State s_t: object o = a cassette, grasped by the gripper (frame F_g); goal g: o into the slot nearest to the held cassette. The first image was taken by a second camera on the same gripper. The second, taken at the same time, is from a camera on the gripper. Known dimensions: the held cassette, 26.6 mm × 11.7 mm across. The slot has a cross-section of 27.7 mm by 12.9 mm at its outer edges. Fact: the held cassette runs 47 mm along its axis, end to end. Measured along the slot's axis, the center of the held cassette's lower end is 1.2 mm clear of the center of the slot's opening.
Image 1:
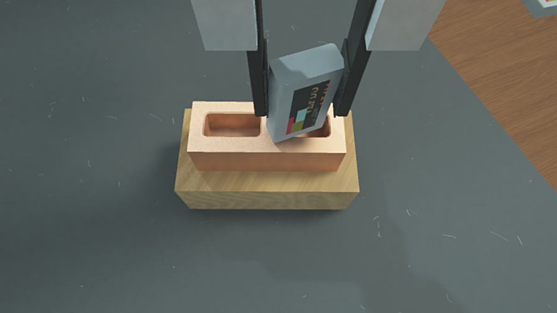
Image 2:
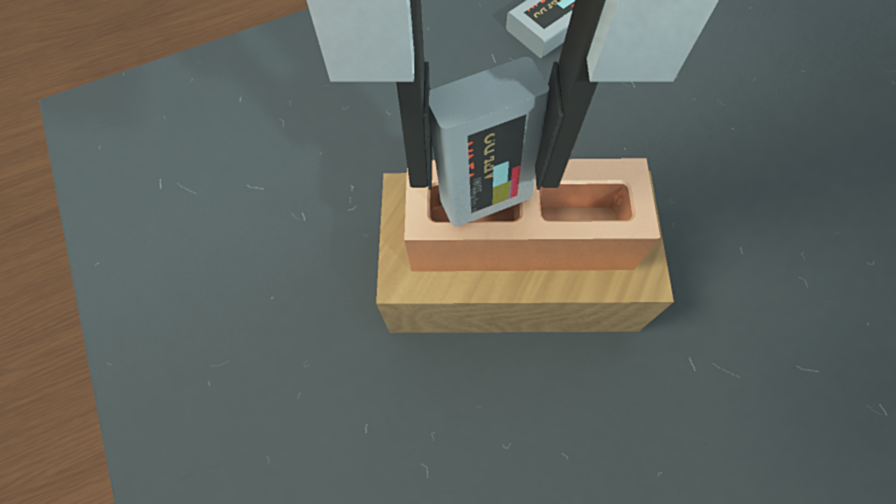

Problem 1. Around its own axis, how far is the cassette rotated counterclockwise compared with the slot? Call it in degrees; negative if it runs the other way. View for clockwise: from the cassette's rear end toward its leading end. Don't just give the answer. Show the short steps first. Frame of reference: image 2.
Across its leading end, its midline runs from x=446, y=212 to x=525, y=182
Matched to the slot, that would run from x=443, y=198 to x=530, y=195
So it's rolled about 22° counterclockwise
So: 22
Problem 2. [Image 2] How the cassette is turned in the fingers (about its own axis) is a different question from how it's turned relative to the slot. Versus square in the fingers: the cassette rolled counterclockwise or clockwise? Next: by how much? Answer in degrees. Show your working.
Across its leading end, its midline runs from x=446, y=212 to x=525, y=182
Square in the fingers, that would run from x=443, y=198 to x=530, y=195
So it's rolled about 22° counterclockwise
So: Counterclockwise, 22°
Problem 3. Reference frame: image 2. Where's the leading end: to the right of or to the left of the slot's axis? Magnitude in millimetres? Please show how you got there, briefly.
Leading end at x=486, y=197, slot at x=474, y=201
Gap along the axis ≈ 1.2 mm
Pushed straight in, it lands at x=486, y=199
Its miss has a component of 11.3 px right
Scale that way ≈ 3.25 px/mm
Offset = 11.3 / 3.25 = 3.5 mm
So: Right, 3.5 mm
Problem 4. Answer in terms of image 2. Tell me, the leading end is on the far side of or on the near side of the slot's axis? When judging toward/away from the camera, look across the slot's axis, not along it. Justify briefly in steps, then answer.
Image 2: leading end at x=486, y=197, slot at x=474, y=201
Image 1: leading end at x=294, y=124, slot at x=301, y=124
Let g be the gap along the axis, d the offset away from image 2's camera, and s the offset to the right in image 2
s ≈ 3.5 mm
In image 2 it looks 1.5 mm out along the axis: 0.48 g + 0.88 d - 0.02 s = 1.5
In image 1 it looks -0.7 mm out along the axis: 0.49 g - 0.87 d - 0.07 s = -0.7
Solving: g = 1.1 mm, d = 1.2 mm
So: Far side
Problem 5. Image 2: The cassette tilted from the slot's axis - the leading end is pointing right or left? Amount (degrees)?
Right, 3°
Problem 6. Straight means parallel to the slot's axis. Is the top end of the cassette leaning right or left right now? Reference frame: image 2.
Left
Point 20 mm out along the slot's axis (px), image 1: x=305, y=102
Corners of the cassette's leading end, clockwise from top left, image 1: x=264, y=123, x=313, y=107, x=323, y=126, x=273, y=143
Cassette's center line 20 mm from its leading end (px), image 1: x=299, y=103
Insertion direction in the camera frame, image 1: [-0.02, 0.40, 0.92]
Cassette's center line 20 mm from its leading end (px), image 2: x=486, y=159
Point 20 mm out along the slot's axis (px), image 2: x=476, y=166
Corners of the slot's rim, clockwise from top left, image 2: x=429, y=184, x=518, y=183, x=520, y=220, x=429, y=220
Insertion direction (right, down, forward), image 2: [0.02, 0.40, 0.92]
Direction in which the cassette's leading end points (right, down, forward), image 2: [0.06, 0.41, 0.91]
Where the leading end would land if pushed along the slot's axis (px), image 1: x=294, y=126
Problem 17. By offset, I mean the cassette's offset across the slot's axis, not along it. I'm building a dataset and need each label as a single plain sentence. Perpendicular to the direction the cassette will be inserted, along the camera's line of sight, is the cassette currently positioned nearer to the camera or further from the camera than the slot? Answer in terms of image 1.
It is positioned nearer to the camera.
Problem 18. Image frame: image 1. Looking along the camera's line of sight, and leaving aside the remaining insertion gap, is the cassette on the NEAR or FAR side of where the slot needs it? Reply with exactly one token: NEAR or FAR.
NEAR
